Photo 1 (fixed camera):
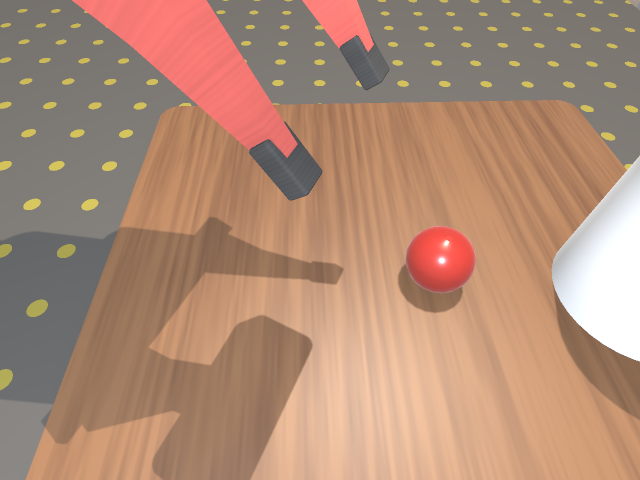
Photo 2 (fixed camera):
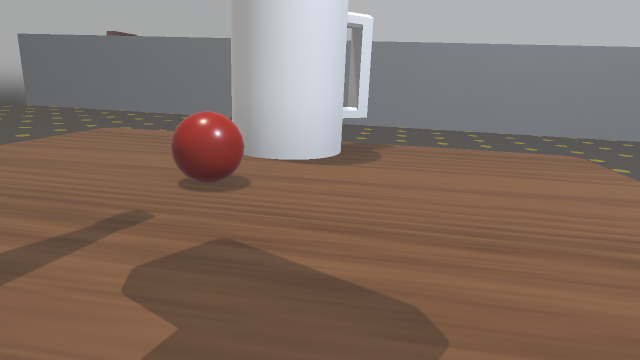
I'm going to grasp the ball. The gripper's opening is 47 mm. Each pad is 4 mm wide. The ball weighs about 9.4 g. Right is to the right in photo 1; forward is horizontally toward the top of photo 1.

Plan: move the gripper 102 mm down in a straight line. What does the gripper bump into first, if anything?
The table
